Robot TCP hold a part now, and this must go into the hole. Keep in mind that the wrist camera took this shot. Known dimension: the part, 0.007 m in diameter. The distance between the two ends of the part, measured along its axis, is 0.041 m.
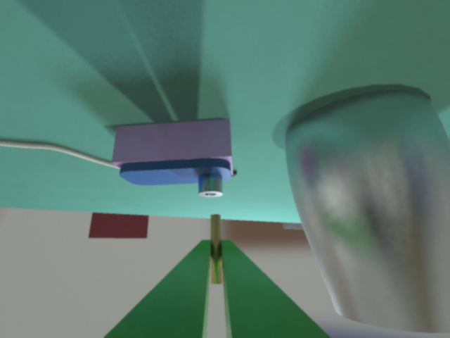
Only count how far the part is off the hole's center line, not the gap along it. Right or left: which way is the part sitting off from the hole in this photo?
right

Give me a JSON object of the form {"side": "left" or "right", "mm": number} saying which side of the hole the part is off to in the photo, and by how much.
{"side": "right", "mm": 3}

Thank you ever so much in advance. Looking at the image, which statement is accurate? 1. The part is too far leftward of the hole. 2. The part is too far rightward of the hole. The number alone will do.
2
